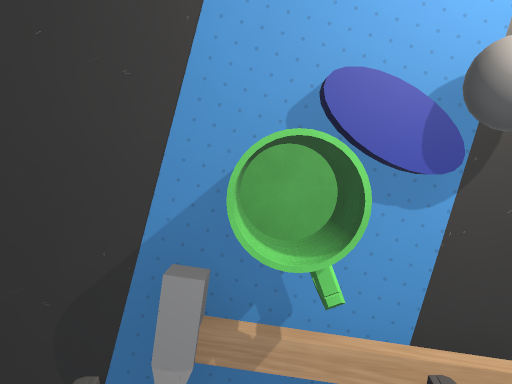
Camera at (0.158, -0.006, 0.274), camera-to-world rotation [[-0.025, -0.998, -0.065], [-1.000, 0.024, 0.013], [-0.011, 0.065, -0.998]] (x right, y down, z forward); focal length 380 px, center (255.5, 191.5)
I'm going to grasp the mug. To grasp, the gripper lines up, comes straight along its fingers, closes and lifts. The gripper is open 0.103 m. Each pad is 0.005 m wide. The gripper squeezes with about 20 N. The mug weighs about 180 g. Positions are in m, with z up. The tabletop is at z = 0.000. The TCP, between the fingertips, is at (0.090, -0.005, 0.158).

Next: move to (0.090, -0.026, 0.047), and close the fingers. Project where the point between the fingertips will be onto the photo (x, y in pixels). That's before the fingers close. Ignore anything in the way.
(295, 278)

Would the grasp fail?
No.
